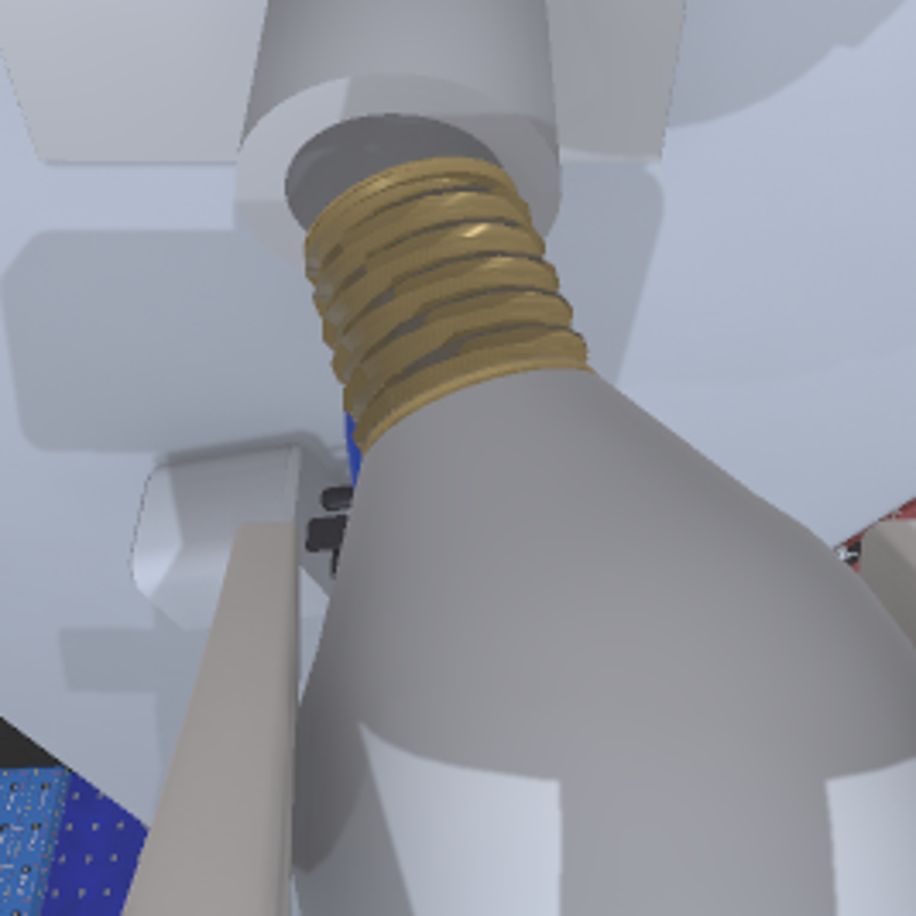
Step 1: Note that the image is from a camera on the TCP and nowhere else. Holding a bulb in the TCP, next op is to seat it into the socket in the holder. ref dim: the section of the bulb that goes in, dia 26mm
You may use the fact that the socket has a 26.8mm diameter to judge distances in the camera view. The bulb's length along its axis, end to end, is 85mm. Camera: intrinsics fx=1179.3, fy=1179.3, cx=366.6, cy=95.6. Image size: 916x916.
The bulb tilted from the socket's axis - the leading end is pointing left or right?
Left
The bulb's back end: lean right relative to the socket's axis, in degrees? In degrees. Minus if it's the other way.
19
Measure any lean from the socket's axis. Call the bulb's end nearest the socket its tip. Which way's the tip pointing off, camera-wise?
Toward the camera.
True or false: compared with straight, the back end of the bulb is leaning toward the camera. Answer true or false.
false
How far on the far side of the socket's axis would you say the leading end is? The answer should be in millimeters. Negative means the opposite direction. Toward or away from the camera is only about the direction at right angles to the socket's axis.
-3.8
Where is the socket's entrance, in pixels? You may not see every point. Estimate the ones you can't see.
(396,194)
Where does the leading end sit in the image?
(409,222)
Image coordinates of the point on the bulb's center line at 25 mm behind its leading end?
(483,426)
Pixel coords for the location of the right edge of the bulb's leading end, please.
(508,198)
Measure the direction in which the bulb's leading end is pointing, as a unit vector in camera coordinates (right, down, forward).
[-0.27, -0.75, 0.61]
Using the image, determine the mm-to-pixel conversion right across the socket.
8.4
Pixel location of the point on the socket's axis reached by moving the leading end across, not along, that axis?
(394,243)
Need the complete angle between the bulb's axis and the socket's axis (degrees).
21
